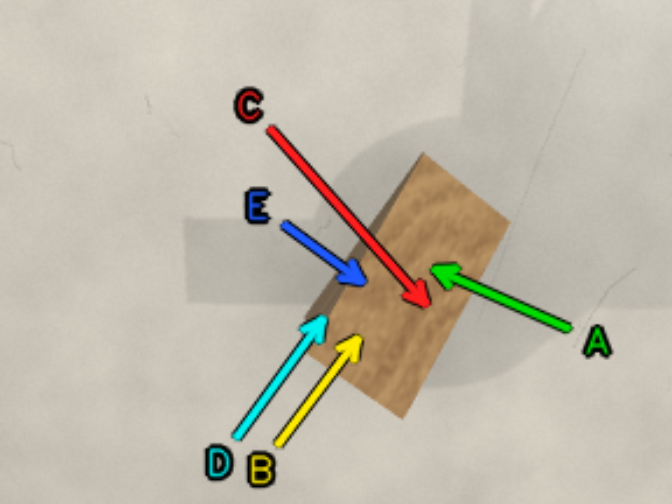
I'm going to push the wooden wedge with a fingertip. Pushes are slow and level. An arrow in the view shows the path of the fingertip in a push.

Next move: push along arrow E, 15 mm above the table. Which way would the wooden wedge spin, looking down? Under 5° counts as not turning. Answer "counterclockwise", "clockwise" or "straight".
straight
